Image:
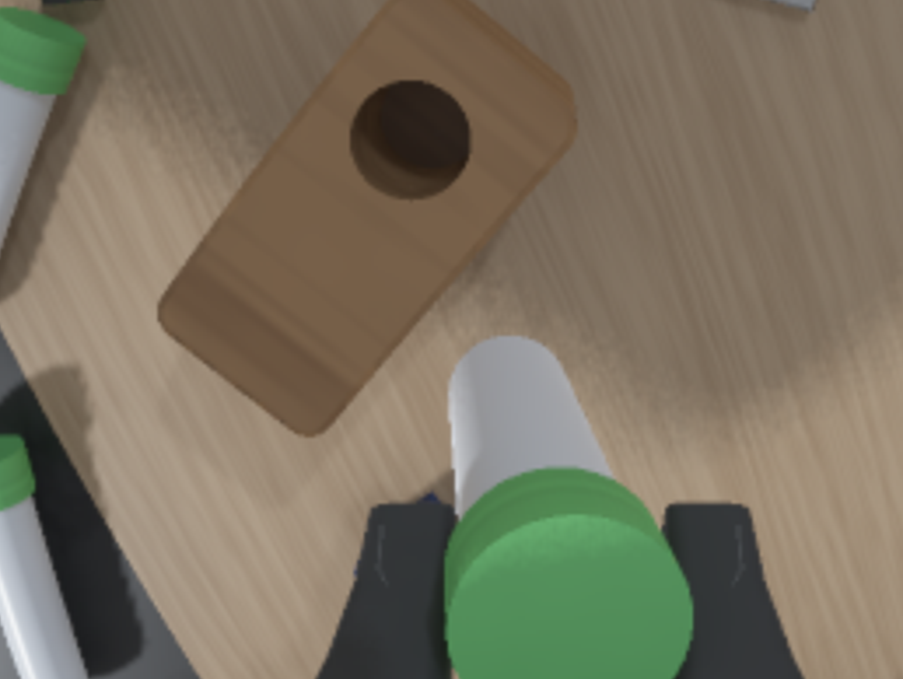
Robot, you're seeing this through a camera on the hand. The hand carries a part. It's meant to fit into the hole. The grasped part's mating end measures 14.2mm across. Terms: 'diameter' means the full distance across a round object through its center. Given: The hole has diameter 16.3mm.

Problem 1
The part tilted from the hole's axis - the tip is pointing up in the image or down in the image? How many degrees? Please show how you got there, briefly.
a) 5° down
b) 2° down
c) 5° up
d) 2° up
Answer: Tip at (507, 391)
50 mm back along its center line: (553, 564)
If it were straight, that would be at (480, 616)
The difference has a component of 49.2 px up in the image
At about 10.97 px/mm, that's 49.2 / 10.97 = 4.5 mm
Its rear end leans asin(4.5 / 50) = 5° that way, so its tip points down in the image
=> a
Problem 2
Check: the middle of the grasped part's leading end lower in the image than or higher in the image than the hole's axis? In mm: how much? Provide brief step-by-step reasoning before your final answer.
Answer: Tip at (507, 391), hole at (410, 140)
Gap along the axis ≈ 21.9 mm
Pushed straight in, it lands at (514, 335)
Its miss has a component of 196.3 px down in the image
Scale that way ≈ 7.22 px/mm
Offset = 196.3 / 7.22 = 27.2 mm
=> lower, 27.2 mm
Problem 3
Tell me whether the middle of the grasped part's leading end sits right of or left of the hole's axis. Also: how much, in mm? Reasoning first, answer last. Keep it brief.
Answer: Tip at (507, 391), hole at (410, 140)
Gap along the axis ≈ 21.9 mm
Pushed straight in, it lands at (514, 335)
Its miss has a component of 100.0 px right
Scale that way ≈ 7.4 px/mm
Offset = 100.0 / 7.4 = 13.5 mm
=> right, 13.5 mm
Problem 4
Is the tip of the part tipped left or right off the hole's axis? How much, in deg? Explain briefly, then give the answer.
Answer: Tip at (507, 391)
50 mm back along its center line: (553, 564)
If it were straight, that would be at (480, 616)
The difference has a component of 73.7 px right
At about 12.82 px/mm, that's 73.7 / 12.82 = 5.7 mm
Its rear end leans asin(5.7 / 50) = 7° that way, so its tip points left
=> left, 7°
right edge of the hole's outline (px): (471, 139)
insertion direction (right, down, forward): [0.00, -0.39, 0.92]
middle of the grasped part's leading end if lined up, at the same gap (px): (385, 167)
